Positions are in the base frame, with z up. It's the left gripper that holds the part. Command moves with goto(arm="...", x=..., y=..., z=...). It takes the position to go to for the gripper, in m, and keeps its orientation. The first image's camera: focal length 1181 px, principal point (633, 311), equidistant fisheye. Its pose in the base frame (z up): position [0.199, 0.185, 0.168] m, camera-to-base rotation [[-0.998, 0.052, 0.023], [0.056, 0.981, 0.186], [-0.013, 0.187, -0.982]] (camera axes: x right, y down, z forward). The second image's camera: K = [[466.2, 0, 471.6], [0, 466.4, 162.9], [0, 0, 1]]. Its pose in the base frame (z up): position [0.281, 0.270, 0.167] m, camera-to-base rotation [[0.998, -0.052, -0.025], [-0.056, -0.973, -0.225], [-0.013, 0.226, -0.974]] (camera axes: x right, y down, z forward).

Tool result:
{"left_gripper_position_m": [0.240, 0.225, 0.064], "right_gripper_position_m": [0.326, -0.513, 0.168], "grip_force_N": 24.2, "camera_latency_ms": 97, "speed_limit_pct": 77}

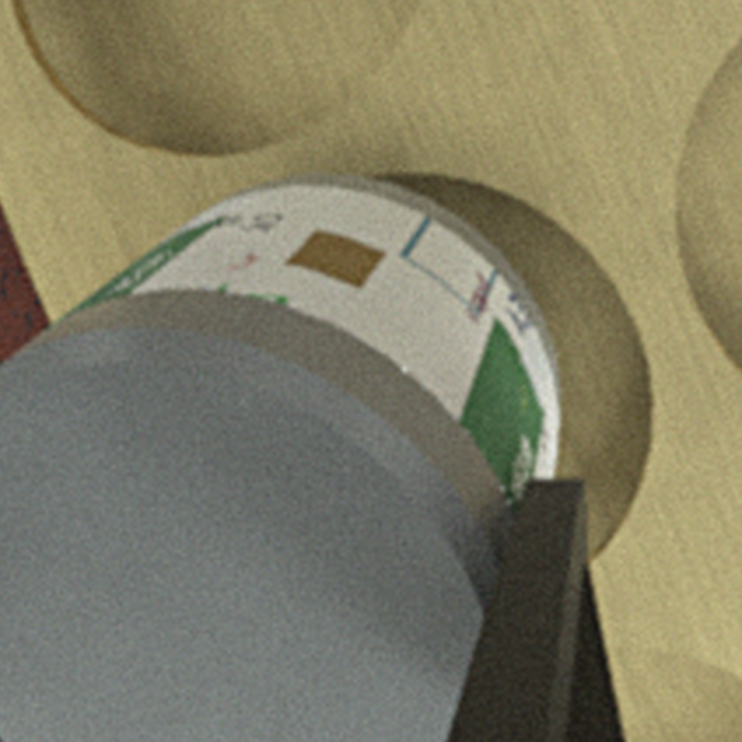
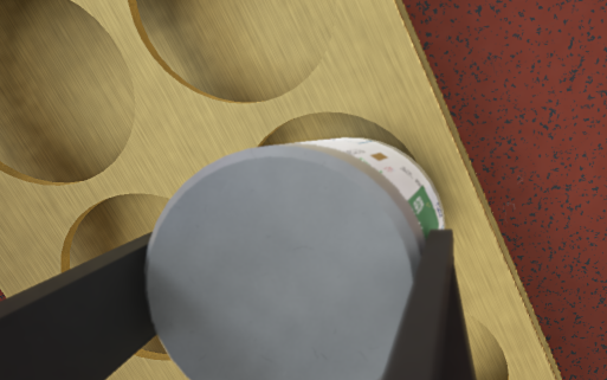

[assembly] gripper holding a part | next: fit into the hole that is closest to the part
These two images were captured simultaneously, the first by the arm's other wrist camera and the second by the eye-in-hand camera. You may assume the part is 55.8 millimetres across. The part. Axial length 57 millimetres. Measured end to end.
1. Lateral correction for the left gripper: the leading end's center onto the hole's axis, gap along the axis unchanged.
goto(arm="left", x=0.232, y=0.230, z=0.064)
